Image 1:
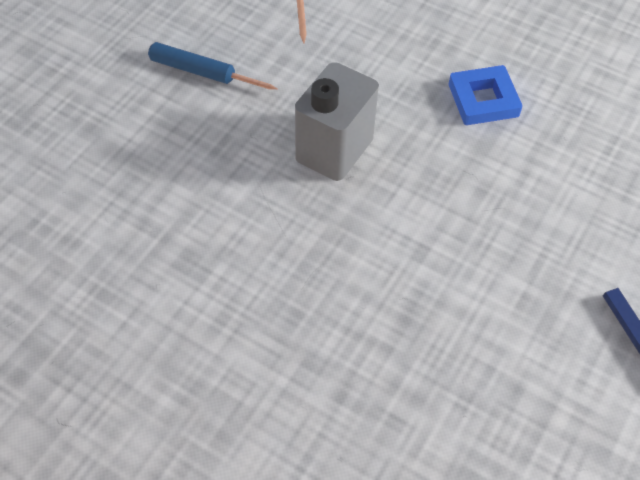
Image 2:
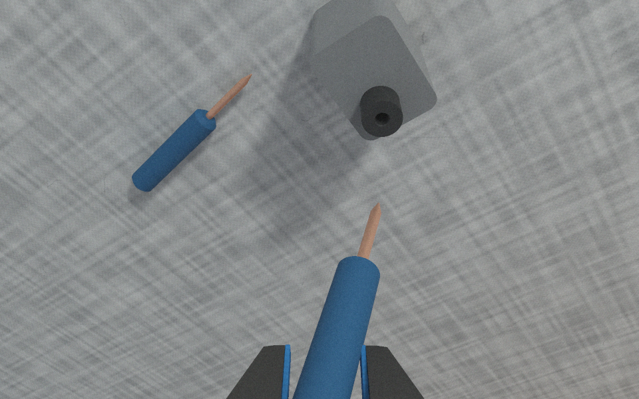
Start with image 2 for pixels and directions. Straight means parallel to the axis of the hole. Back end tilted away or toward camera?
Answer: toward
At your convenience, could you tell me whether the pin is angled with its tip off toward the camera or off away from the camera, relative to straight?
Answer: Away
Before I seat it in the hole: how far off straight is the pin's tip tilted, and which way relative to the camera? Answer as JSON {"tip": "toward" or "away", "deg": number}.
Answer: {"tip": "away", "deg": 4}
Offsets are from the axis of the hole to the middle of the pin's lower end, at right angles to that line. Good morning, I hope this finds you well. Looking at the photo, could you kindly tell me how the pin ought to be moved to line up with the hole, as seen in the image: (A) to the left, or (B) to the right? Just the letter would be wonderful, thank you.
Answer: B
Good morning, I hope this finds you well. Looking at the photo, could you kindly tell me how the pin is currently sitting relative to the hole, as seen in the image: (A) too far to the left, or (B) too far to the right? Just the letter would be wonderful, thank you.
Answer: A
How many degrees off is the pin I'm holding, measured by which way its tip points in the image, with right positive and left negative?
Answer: 14°
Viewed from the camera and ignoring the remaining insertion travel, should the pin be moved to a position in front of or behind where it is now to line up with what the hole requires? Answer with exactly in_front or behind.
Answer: in_front
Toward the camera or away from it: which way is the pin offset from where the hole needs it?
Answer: Away
